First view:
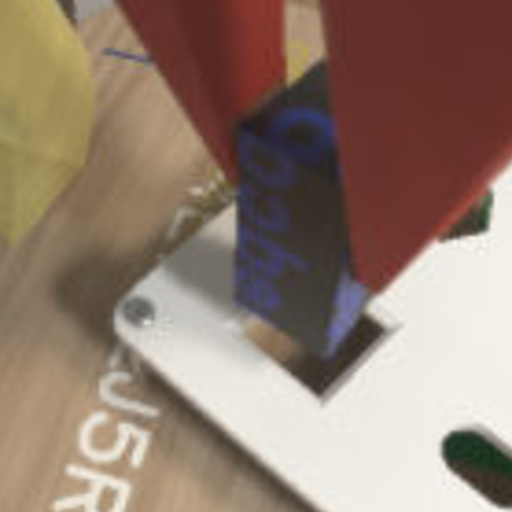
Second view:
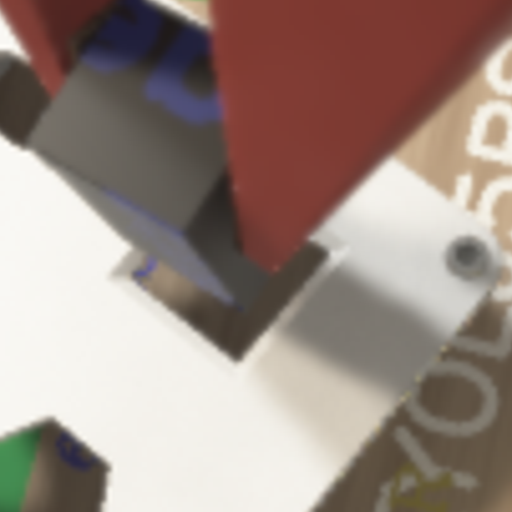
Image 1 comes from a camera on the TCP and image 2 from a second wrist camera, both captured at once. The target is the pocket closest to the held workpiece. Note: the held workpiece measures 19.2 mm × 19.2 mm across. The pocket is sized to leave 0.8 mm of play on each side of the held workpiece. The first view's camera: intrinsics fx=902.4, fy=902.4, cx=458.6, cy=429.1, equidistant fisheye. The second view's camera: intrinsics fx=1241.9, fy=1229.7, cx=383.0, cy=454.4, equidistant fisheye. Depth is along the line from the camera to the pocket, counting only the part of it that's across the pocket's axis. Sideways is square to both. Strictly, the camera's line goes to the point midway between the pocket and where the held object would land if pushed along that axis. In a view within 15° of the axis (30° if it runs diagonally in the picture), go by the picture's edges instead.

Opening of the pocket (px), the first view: [314, 325]
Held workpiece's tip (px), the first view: [310, 293]
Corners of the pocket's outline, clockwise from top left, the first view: [236, 327], [309, 260], [390, 323], [319, 395]
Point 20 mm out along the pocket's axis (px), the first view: [323, 268]
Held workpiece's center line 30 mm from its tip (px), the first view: [328, 182]
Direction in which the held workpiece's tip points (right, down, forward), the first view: [-0.22, 0.42, 0.88]
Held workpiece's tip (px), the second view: [224, 215]
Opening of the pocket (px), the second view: [227, 261]
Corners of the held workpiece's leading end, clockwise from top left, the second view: [203, 120], [326, 190], [246, 314], [123, 241]
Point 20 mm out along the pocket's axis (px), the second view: [203, 222]
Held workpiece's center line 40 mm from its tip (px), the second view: [161, 116]
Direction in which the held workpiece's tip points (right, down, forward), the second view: [0.03, 0.06, 1.00]
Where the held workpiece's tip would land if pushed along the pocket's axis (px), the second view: [240, 245]
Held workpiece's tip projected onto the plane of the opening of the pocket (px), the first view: [304, 335]
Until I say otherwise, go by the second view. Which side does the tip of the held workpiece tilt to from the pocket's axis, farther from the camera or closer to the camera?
Farther
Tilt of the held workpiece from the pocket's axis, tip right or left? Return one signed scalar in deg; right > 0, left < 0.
1
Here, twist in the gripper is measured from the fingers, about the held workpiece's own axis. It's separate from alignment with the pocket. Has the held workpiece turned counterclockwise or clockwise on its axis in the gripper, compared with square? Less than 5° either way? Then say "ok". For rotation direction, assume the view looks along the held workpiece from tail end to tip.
Counterclockwise
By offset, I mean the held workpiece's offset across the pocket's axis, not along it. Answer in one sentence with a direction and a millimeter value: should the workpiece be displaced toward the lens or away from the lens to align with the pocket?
It should be displaced 1.2 mm toward the lens.
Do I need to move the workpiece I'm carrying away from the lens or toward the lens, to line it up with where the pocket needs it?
I need to move it toward the lens.
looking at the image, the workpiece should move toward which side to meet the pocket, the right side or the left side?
the left side
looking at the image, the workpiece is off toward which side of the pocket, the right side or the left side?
the right side
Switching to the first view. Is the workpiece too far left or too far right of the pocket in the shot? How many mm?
Left, 1.6 mm
